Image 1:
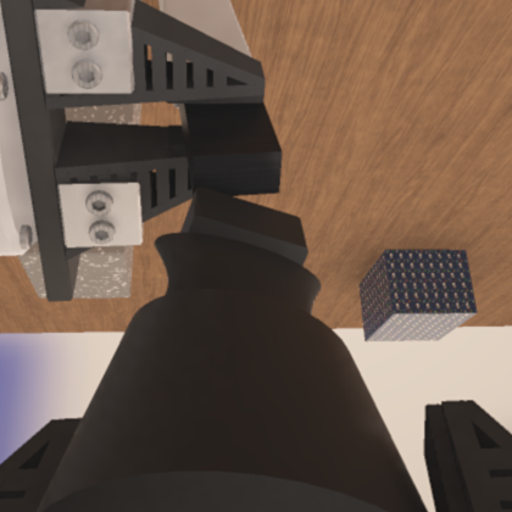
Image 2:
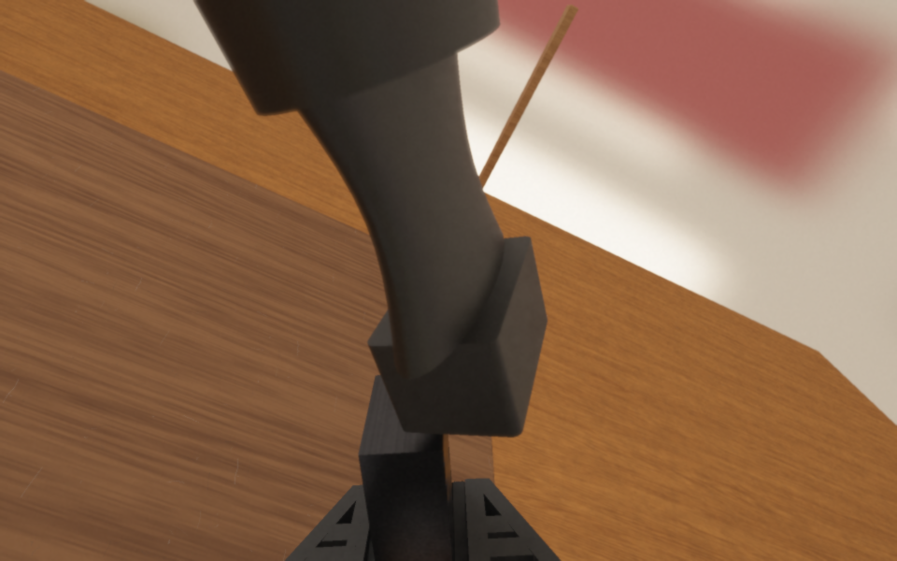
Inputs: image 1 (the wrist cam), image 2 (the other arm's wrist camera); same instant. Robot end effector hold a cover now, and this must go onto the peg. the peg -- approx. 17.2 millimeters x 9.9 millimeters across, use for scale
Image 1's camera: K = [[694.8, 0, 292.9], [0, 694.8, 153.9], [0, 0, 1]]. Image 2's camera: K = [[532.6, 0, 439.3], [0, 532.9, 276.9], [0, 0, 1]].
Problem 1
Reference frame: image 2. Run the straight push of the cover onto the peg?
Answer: No. Swing the cover's back end 11° right and 7° farther from the camera, pivoting on its leading end. Roll it 19° counterclockwise, as seen from its back end. Move the cover 10 mm left and 1 mm farther from the camera. Then slide it straight on.
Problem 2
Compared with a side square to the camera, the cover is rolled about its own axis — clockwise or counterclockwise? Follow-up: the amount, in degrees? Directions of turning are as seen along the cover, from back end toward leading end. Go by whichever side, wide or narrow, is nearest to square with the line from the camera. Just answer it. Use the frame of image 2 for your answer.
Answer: clockwise, 24°
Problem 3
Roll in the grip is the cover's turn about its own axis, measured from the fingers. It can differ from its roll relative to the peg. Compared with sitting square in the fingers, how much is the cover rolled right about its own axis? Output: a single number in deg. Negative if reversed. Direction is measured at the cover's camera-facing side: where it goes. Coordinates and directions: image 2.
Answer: -25
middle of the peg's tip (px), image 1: (237, 175)
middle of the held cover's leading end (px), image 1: (238, 232)
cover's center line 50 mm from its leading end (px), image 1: (246, 412)
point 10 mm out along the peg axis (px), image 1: (245, 205)
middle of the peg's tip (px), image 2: (405, 408)
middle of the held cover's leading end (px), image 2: (481, 371)
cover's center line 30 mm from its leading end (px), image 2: (413, 139)
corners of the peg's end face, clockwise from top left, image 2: (375, 375), (443, 371), (443, 450), (358, 455)
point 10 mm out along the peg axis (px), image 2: (397, 340)
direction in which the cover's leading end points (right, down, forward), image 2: [0.26, 0.85, 0.47]
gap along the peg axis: 5 mm
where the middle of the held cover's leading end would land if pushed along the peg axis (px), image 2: (482, 405)
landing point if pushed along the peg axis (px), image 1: (234, 216)
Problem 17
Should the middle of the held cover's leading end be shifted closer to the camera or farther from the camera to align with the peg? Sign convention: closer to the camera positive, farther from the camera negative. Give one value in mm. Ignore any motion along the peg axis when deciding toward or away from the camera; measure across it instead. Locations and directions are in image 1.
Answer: 10
